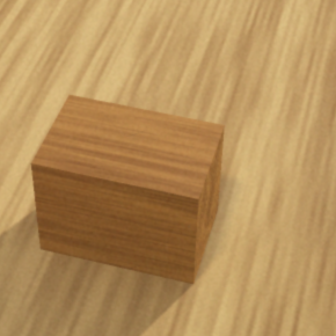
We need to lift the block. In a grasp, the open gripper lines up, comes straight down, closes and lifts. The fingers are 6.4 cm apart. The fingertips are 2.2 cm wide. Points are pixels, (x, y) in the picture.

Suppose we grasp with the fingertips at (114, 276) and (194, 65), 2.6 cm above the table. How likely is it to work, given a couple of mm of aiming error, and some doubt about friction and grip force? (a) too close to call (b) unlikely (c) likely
a
